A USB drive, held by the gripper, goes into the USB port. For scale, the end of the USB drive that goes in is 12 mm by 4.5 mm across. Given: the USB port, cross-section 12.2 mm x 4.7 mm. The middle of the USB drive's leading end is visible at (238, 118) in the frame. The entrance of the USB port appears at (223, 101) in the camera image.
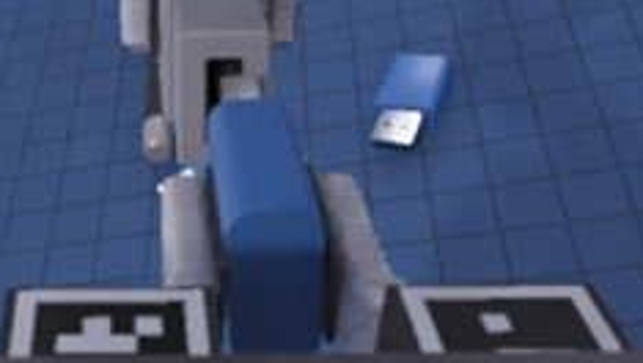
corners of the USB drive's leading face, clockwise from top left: (218, 76), (255, 73), (257, 157), (222, 160)
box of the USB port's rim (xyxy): [204, 57, 243, 144]
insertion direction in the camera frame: [-0.01, -0.53, 0.85]
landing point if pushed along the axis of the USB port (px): (236, 107)
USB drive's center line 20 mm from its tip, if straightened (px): (257, 207)
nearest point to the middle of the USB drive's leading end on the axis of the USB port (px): (225, 112)
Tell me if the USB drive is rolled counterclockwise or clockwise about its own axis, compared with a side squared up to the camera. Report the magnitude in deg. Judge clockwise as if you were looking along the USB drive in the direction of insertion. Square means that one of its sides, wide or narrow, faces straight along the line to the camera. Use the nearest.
clockwise, 9°
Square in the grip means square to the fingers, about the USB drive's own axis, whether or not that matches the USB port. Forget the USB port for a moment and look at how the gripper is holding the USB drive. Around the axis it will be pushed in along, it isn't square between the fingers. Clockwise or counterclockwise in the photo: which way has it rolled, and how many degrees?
counterclockwise, 5 degrees
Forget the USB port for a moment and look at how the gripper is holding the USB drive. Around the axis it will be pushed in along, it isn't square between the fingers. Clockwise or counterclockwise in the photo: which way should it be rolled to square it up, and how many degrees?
clockwise, 5 degrees
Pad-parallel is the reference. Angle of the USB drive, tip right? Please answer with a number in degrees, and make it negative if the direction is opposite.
0
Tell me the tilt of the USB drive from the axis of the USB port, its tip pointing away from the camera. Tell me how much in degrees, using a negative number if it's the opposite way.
0
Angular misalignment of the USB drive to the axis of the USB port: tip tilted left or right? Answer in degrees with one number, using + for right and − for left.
0
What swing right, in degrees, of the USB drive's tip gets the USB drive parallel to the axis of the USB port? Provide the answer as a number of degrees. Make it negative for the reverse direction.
0
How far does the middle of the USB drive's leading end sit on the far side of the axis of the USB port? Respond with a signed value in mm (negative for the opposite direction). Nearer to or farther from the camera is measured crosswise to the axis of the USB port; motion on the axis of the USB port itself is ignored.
+1
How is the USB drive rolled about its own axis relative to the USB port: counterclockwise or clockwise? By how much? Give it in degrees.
counterclockwise, 3°
